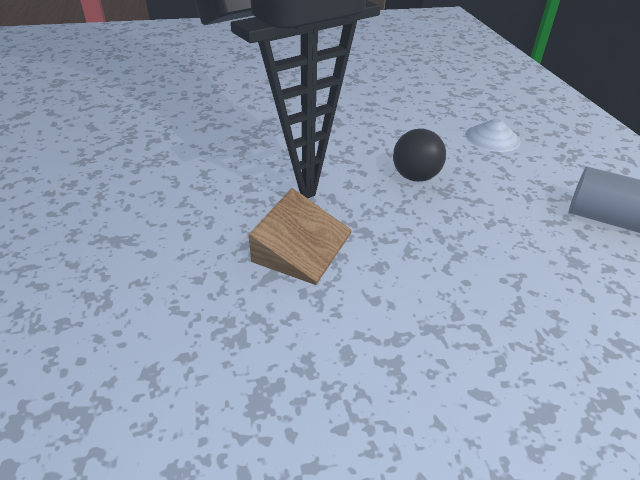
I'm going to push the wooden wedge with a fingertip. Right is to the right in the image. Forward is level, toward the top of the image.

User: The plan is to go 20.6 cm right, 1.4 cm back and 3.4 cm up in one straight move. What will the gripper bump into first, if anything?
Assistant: Nothing
